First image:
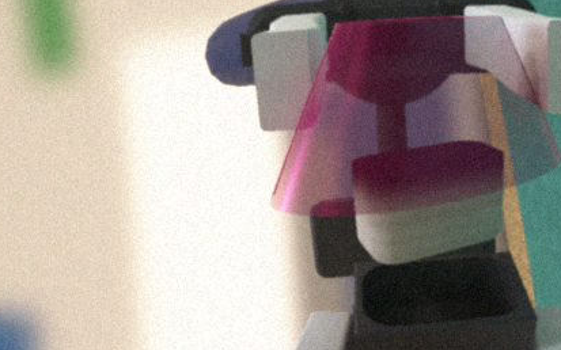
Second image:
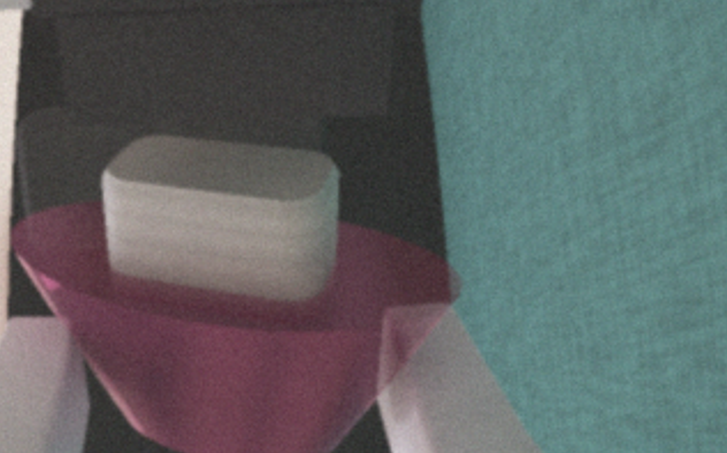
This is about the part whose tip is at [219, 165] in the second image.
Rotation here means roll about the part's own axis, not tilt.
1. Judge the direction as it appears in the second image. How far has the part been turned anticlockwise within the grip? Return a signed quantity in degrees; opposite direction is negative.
-19
